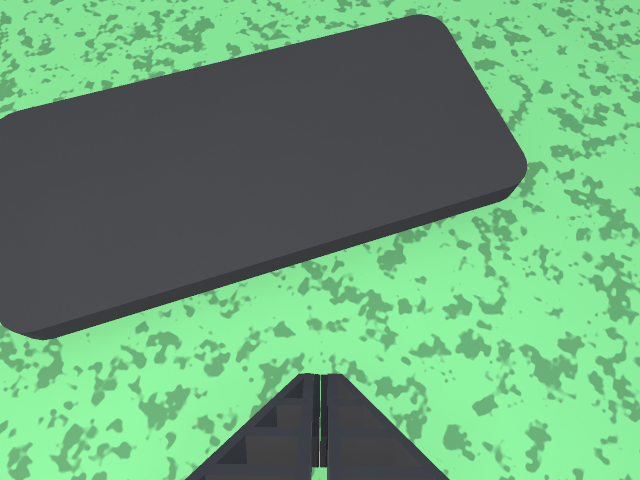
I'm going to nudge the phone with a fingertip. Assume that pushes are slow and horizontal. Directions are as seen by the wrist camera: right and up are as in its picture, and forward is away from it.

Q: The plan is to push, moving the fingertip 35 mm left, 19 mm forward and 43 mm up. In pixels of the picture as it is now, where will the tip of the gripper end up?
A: (206, 225)

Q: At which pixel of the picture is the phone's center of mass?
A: (256, 155)

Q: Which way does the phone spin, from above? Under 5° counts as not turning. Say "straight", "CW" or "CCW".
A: CW
